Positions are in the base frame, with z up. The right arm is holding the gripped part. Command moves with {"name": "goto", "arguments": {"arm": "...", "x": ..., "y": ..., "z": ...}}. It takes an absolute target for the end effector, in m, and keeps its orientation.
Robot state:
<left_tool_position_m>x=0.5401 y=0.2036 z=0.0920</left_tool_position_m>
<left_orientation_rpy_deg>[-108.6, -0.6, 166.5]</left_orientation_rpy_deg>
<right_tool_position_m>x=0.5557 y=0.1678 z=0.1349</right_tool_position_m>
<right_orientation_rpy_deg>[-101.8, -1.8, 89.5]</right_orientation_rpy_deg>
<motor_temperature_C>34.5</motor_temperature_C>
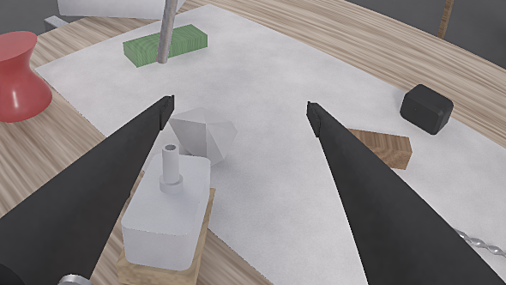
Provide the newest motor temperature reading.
34.5 C
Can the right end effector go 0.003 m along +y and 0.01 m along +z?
{"name": "goto", "arguments": {"arm": "right", "x": 0.5557, "y": 0.1708, "z": 0.1449}}
